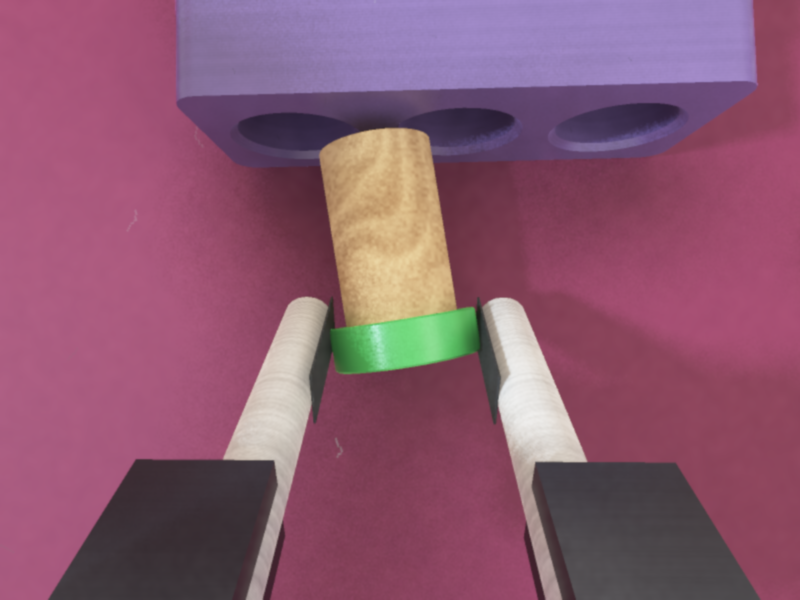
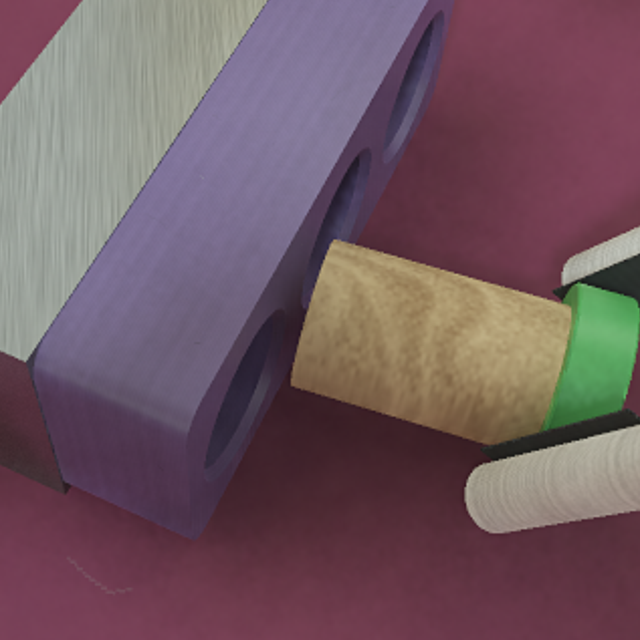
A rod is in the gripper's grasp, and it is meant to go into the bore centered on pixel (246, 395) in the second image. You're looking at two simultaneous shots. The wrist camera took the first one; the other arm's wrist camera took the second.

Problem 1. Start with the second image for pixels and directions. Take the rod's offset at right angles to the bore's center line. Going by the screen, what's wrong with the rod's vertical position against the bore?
It's high
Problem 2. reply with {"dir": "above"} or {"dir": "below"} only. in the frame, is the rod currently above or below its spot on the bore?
{"dir": "above"}
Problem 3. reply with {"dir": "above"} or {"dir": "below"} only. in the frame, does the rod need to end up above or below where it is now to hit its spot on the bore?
{"dir": "below"}
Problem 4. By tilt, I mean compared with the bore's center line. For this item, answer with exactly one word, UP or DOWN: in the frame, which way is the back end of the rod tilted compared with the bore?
UP
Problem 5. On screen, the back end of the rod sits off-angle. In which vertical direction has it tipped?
Up
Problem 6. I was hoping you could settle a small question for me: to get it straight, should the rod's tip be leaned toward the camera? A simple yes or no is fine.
No
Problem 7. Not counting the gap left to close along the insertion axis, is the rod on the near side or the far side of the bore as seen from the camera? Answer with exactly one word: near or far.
far
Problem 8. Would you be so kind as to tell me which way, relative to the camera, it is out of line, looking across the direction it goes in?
Away from the camera
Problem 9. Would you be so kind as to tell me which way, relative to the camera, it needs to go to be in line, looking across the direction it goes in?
Toward the camera
